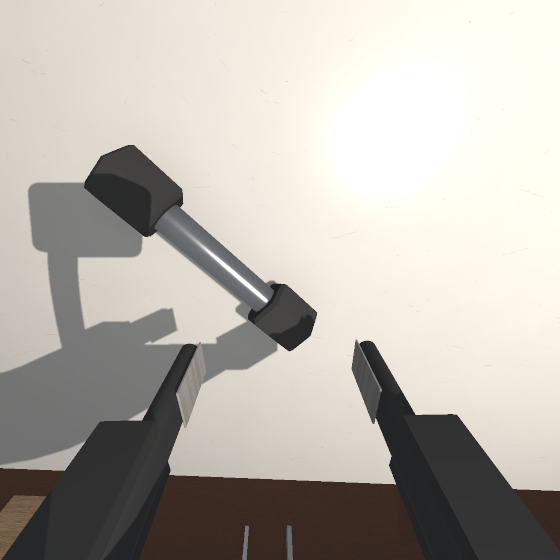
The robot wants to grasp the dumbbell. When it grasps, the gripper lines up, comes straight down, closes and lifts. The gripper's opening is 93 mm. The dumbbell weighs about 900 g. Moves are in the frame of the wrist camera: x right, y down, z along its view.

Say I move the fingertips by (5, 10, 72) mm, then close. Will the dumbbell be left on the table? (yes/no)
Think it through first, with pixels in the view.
Open fingertips: (233, 342) and (334, 341)
Their height above the table: 25 mm
Way in: clear.
The fingers overlap it by 17 mm from their tips.
They meet a corner or a slope.
That's too steep for friction to hold.
Answer: yes

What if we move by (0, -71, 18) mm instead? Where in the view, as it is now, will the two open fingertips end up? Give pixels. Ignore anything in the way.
(212, 246) and (345, 244)

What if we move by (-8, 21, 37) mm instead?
(208, 368) and (329, 366)

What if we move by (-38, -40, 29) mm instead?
(164, 290) and (289, 289)

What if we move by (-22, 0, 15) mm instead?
(178, 350) and (315, 347)

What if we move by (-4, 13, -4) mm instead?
(194, 380) and (347, 377)

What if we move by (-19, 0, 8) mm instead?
(177, 353) and (320, 350)

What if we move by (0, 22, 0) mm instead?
(203, 393) and (353, 390)

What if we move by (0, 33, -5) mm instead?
(200, 414) and (356, 411)
